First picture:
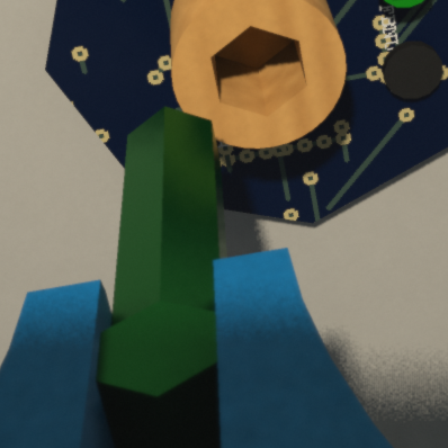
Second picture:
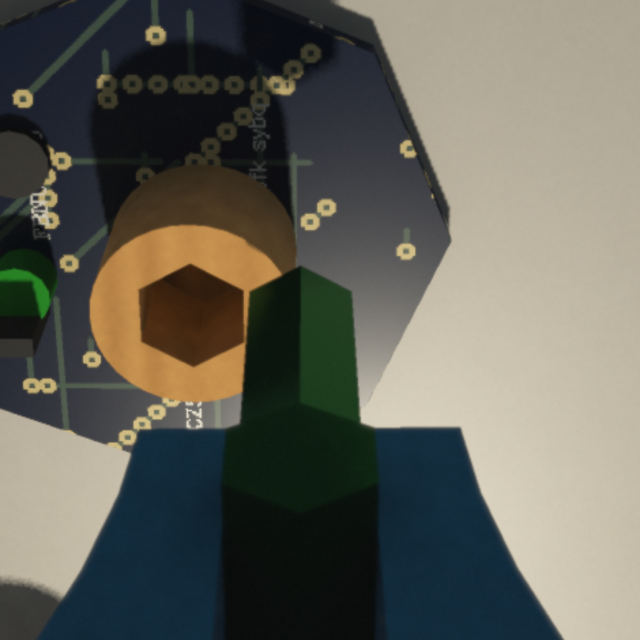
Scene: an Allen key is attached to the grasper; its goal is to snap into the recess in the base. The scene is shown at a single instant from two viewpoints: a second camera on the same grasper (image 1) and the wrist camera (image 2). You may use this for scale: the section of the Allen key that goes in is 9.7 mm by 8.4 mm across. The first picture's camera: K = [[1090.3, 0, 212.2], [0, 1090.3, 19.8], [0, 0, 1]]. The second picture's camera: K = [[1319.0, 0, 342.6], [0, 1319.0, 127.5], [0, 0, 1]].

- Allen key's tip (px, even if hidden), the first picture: [174, 146]
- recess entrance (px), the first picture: [259, 72]
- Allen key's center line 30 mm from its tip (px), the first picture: [173, 347]
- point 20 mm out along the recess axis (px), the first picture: [279, 174]
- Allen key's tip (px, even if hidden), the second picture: [300, 313]
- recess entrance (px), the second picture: [191, 316]
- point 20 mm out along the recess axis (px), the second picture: [166, 456]
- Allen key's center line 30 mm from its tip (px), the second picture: [300, 564]
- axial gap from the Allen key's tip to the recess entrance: 5.5 mm
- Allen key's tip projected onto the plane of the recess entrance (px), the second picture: [301, 280]
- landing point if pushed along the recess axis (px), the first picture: [173, 119]
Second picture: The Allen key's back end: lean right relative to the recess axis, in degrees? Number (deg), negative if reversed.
1
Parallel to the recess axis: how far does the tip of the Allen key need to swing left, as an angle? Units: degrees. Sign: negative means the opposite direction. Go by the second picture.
-1
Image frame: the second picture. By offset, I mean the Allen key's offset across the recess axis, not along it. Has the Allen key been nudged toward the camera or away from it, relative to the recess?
Toward it
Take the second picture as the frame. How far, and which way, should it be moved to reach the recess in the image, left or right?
9.2 mm left
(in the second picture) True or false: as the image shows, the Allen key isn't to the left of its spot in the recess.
True
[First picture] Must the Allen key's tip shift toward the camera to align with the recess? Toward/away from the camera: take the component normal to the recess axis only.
yes
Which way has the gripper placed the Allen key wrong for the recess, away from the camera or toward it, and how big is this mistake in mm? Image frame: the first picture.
Away from the camera, 4.4 mm.
